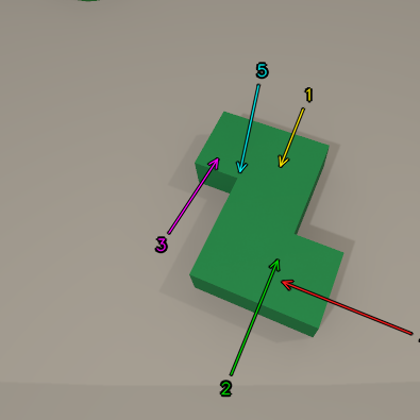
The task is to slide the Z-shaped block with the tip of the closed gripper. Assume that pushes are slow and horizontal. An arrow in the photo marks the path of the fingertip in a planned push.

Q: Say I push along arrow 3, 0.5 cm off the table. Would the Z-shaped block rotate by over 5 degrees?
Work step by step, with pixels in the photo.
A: The push goes from (168, 233) to (217, 159).
In the photo, it goes mostly up.
The center of mass is at (264, 214).
The push's line passes left of the center of mass.
Pushing up, left of the center of mass, turns it clockwise.
Answer: Yes.
